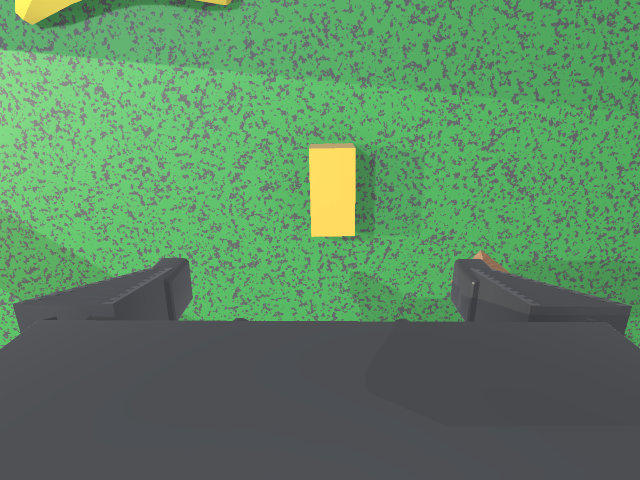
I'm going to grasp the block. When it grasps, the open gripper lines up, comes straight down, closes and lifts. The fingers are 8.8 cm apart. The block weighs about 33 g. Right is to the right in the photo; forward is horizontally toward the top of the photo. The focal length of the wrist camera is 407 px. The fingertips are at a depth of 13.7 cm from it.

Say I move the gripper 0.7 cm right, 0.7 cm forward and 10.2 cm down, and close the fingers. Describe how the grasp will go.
The fingers miss it, and close on air.

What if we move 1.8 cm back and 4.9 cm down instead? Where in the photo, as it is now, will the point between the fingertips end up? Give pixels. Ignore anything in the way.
(321, 271)

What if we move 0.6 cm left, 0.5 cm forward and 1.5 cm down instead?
(304, 250)
